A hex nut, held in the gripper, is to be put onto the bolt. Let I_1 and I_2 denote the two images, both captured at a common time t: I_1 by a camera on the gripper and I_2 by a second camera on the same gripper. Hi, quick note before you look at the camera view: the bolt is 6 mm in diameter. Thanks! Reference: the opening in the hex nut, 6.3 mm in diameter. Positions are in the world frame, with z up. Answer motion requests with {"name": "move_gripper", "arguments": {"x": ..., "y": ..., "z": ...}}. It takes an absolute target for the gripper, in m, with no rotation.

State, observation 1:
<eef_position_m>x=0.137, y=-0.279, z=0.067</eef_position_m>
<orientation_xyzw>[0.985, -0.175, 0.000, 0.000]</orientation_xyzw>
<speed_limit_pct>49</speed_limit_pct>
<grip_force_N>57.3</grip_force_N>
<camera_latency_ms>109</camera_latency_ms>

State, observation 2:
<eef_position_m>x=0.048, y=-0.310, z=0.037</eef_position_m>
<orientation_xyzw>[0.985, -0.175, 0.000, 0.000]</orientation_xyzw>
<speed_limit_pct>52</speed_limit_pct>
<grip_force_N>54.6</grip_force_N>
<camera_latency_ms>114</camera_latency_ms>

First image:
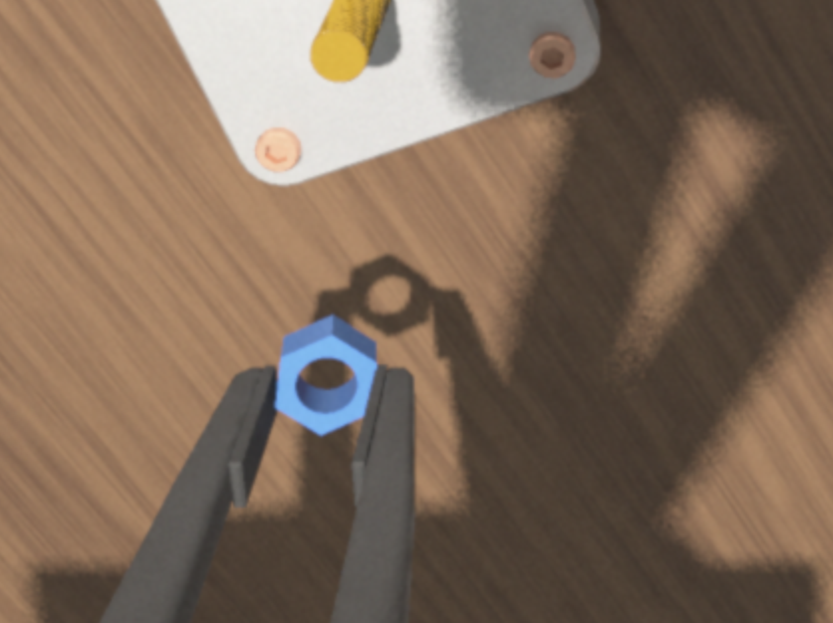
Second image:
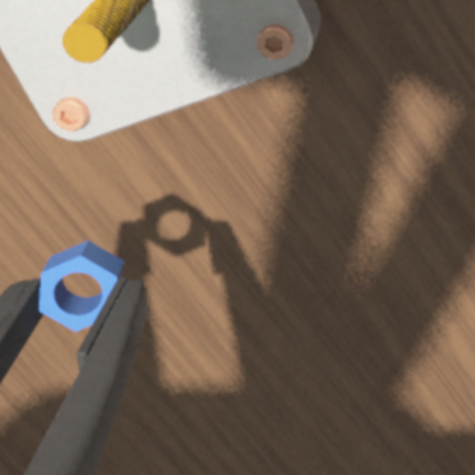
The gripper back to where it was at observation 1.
{"name": "move_gripper", "arguments": {"x": 0.137, "y": -0.279, "z": 0.067}}
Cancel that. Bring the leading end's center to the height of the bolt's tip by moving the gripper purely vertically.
{"name": "move_gripper", "arguments": {"x": 0.048, "y": -0.310, "z": 0.032}}
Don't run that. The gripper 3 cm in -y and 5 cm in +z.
{"name": "move_gripper", "arguments": {"x": 0.048, "y": -0.340, "z": 0.087}}
